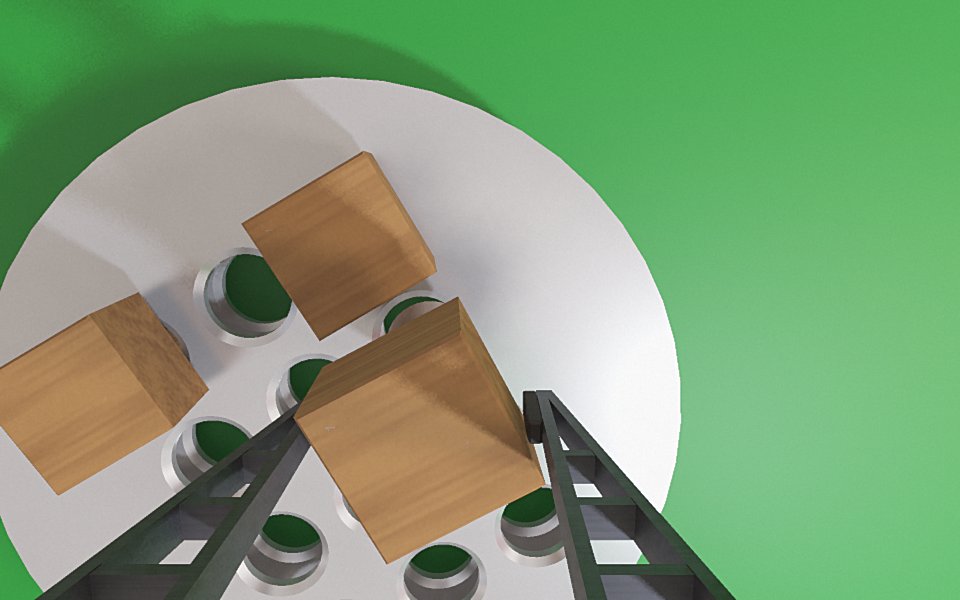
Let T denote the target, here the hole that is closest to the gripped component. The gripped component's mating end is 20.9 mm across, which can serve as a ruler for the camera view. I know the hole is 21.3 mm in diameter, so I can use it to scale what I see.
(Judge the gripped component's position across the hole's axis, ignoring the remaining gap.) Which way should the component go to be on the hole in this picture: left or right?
left
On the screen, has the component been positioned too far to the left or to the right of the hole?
It has been positioned too far to the right.
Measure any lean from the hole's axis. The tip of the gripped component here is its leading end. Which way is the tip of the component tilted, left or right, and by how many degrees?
Right, 2 degrees
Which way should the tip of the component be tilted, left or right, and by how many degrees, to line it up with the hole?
Left, 2 degrees
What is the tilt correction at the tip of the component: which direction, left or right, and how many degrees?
Left, 2°
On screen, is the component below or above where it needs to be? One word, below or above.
above
